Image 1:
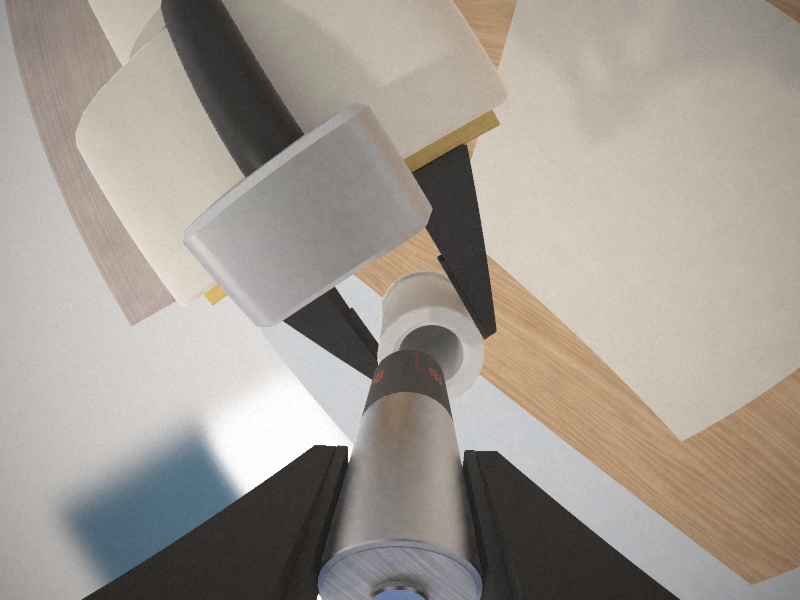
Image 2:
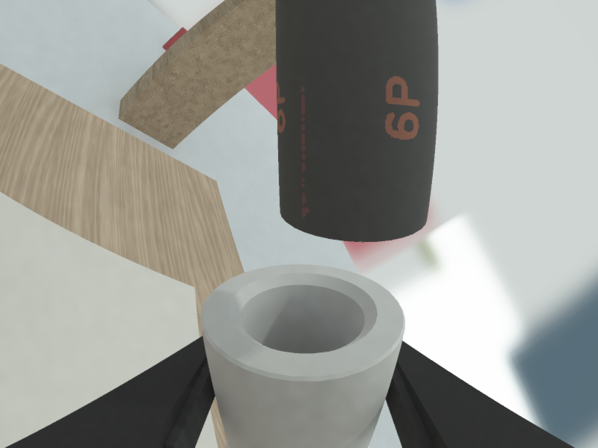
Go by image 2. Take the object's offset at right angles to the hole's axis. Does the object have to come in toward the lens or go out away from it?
out
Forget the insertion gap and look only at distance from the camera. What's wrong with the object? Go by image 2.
Too close to the camera.
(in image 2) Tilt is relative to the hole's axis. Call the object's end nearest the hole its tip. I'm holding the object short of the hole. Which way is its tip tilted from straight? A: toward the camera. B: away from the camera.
B
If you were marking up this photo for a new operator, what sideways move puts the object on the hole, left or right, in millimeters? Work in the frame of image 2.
Left, 6.1 mm
